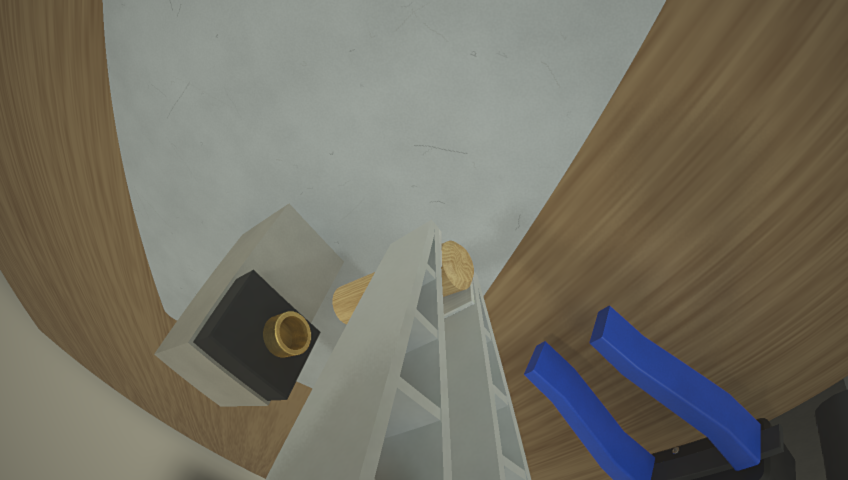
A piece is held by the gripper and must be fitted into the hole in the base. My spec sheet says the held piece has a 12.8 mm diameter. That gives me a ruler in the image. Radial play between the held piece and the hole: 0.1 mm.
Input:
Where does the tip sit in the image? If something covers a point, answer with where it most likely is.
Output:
(345, 306)

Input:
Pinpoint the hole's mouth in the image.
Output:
(293, 332)

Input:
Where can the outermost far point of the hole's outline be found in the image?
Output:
(306, 329)

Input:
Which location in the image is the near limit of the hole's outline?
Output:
(280, 336)

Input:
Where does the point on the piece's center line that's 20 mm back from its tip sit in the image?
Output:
(390, 290)

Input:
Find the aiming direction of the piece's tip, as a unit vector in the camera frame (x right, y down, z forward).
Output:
[-0.75, 0.33, 0.57]

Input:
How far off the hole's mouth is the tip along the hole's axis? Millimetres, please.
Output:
35.3 mm

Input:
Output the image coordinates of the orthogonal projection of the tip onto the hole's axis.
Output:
(356, 315)

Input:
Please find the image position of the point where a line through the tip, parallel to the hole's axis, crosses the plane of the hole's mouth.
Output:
(284, 325)

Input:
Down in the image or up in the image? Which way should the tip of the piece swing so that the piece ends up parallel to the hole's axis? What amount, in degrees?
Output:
up, 2 degrees

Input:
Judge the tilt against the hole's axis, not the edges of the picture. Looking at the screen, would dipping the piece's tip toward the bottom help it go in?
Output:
No

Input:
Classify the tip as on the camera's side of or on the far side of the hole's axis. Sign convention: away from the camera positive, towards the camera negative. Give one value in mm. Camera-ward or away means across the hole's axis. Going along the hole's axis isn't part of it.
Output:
-3.4
